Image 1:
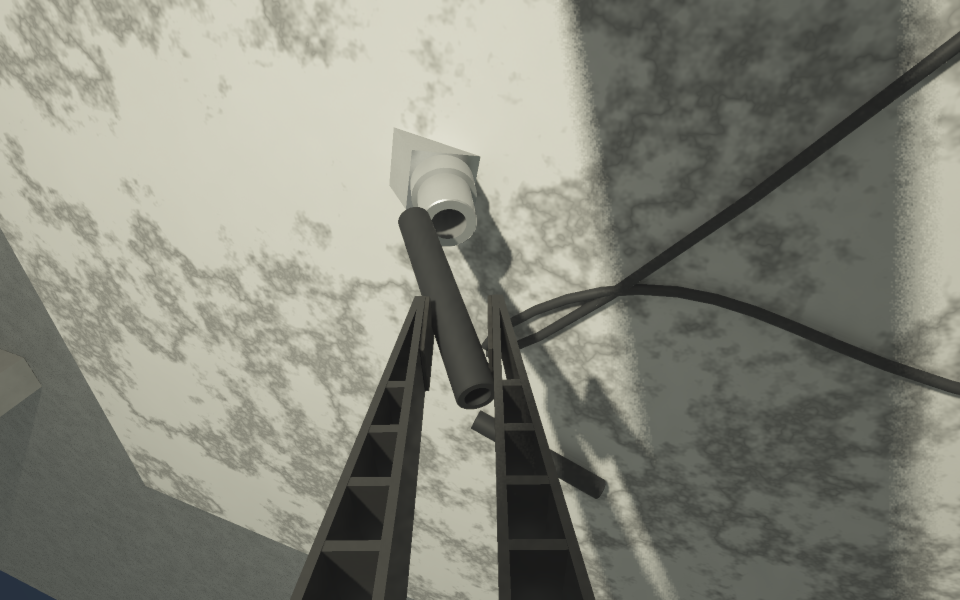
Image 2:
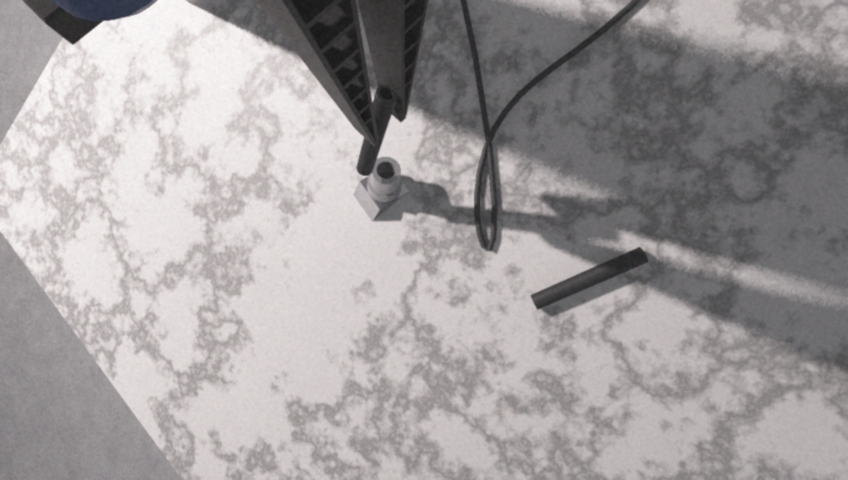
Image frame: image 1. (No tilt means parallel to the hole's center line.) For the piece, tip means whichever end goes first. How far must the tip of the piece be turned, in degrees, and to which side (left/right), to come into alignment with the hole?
9 degrees, right

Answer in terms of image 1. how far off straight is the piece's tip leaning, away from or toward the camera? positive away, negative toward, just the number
-3°

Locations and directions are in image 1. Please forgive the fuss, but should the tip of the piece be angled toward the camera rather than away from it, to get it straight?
No

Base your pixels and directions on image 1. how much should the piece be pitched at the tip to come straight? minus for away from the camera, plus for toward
-3°

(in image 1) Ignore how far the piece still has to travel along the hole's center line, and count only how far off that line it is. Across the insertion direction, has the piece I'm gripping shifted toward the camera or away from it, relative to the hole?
It has shifted toward the camera.

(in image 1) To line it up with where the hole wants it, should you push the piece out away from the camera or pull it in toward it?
Push out

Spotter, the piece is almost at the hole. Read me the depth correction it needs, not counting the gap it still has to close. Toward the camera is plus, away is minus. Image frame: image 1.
-7.5 mm

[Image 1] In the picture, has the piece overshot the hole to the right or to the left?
It has overshot to the left.
